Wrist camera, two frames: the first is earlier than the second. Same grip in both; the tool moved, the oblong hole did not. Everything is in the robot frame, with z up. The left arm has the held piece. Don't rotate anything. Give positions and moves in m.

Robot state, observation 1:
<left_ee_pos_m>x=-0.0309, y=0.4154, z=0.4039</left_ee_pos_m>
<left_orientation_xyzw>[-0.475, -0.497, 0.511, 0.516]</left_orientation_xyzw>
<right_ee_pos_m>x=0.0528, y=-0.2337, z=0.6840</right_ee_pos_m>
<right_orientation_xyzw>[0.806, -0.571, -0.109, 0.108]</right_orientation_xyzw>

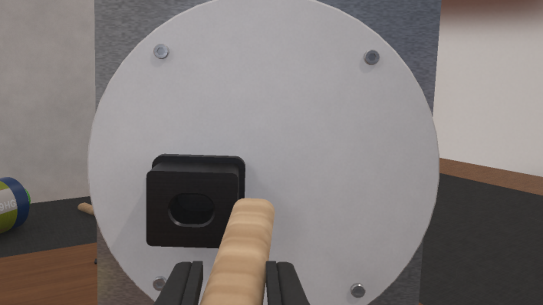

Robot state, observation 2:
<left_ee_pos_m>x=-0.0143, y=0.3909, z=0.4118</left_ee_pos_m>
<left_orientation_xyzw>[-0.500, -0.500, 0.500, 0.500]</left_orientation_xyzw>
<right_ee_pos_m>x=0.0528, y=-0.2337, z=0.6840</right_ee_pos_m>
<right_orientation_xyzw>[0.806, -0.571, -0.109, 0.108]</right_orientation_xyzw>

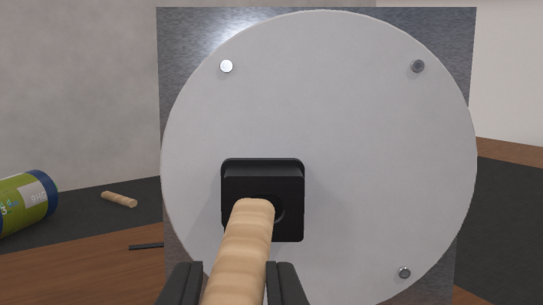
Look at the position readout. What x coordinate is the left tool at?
-0.0143
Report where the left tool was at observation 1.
x=-0.0309, y=0.4154, z=0.4039
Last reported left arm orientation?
[-0.500, -0.500, 0.500, 0.500]
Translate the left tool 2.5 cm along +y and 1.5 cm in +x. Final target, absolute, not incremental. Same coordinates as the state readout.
x=0.0007, y=0.4159, z=0.4118
